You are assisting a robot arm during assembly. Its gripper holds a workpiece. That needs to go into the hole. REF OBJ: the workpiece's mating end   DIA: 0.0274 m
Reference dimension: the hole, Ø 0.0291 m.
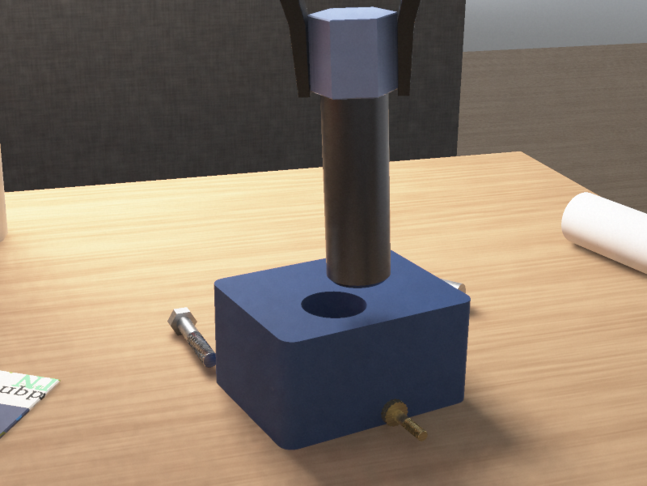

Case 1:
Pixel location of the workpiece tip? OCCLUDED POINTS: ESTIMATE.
[358, 277]
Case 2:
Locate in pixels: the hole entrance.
[333, 304]
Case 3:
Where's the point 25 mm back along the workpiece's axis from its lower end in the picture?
[357, 222]
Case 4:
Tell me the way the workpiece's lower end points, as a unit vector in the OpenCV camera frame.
[0.03, 0.94, 0.35]
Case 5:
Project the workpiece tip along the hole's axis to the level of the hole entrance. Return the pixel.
[357, 314]
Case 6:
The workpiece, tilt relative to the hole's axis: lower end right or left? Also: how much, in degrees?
3° right
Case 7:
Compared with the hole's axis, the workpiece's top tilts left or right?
left
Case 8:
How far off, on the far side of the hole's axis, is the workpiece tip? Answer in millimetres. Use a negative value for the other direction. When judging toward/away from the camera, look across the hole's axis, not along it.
-10
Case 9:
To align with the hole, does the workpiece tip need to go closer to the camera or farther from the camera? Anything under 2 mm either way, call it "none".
farther
